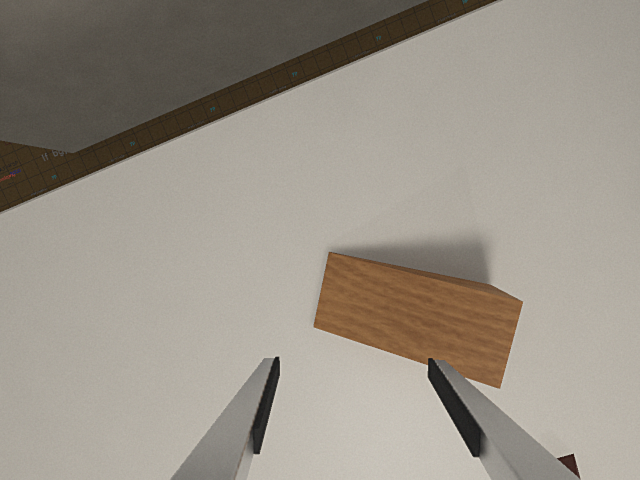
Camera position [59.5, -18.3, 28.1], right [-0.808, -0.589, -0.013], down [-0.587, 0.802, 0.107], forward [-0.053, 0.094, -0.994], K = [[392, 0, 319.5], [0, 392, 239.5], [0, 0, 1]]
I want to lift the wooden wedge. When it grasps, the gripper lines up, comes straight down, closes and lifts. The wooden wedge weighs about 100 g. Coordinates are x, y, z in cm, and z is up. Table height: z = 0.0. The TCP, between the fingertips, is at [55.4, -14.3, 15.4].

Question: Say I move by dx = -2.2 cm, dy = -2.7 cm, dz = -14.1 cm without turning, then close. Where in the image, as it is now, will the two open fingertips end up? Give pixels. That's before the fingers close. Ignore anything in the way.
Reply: [351, 267] and [423, 267]

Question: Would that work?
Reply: No.

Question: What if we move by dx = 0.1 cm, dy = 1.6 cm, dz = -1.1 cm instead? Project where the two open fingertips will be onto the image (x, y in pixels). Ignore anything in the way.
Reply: [255, 384] and [389, 386]

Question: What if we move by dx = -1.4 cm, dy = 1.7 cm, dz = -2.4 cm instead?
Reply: [289, 391] and [413, 392]

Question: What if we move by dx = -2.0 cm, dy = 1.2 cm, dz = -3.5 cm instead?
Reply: [311, 379] and [426, 380]

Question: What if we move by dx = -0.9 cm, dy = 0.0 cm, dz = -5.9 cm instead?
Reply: [309, 325] and [411, 326]

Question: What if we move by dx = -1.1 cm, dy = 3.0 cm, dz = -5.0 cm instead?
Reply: [274, 382] and [380, 383]

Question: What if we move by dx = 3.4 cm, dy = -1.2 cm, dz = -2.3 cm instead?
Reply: [234, 268] and [362, 269]

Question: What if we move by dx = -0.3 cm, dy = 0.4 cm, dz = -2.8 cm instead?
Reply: [287, 348] and [408, 349]

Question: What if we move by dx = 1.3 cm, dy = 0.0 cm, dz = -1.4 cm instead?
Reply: [255, 329] and [389, 331]
